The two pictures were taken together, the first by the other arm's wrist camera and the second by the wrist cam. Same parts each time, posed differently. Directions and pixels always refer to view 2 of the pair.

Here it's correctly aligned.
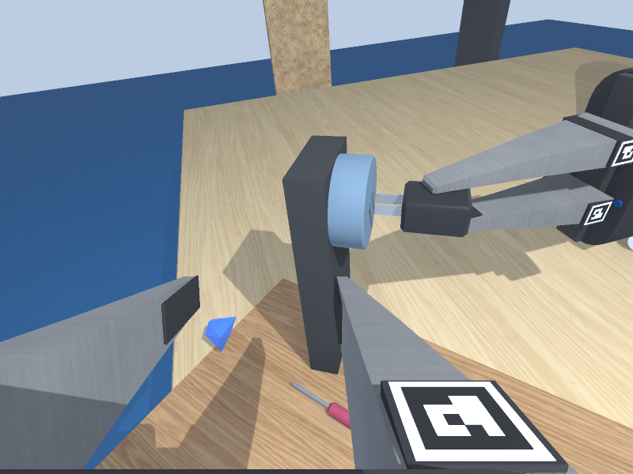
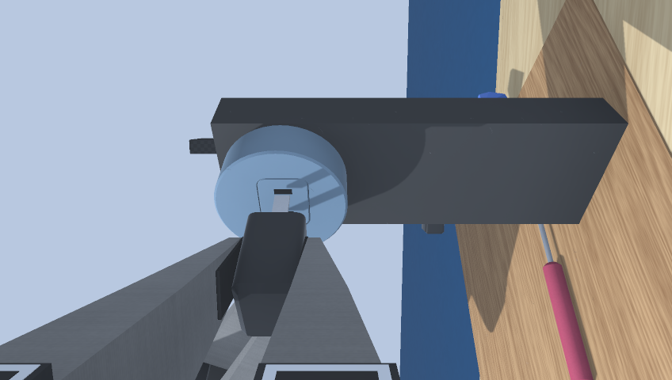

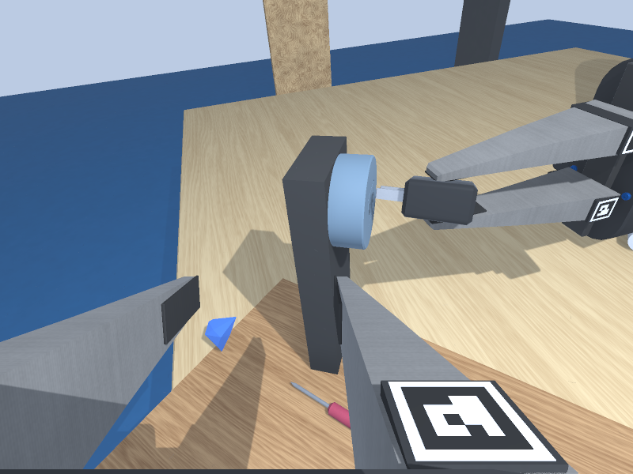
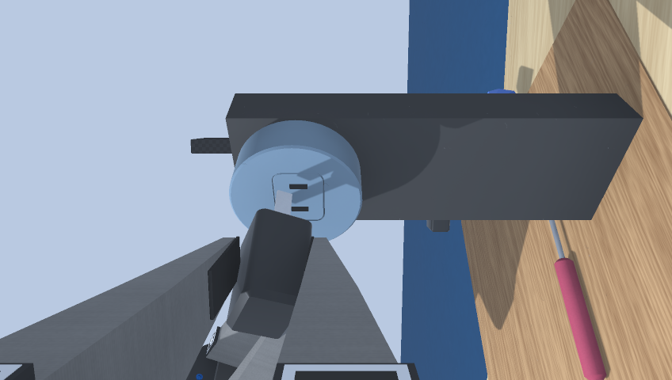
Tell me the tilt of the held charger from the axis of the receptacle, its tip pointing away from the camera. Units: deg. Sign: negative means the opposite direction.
-5.3
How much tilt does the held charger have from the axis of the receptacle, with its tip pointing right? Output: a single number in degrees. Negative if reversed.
-0.9
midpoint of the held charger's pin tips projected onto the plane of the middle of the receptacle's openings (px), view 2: (280, 196)
